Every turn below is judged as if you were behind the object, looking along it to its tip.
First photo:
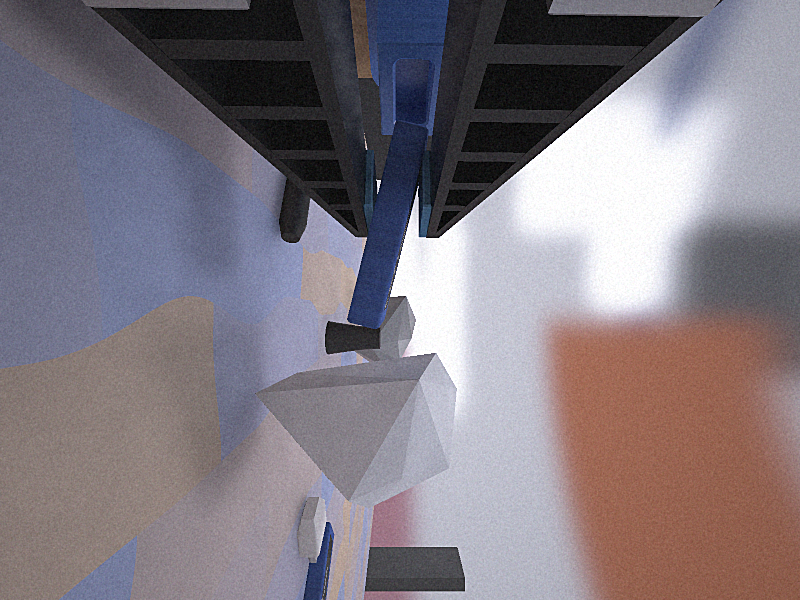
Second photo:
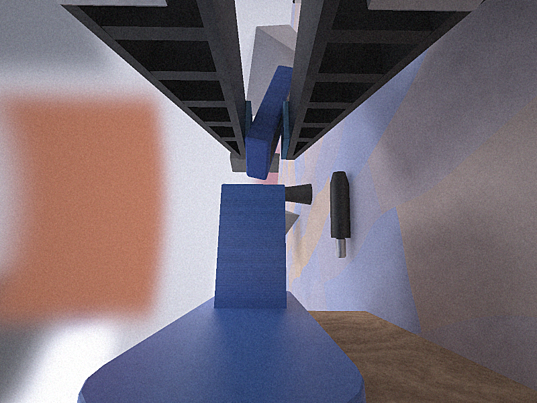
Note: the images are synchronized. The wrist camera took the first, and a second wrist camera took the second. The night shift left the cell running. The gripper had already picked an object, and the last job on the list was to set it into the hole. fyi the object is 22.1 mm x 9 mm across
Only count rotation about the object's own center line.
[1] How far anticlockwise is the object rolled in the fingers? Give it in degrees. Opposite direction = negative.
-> 2
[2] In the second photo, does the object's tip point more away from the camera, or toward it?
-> Toward
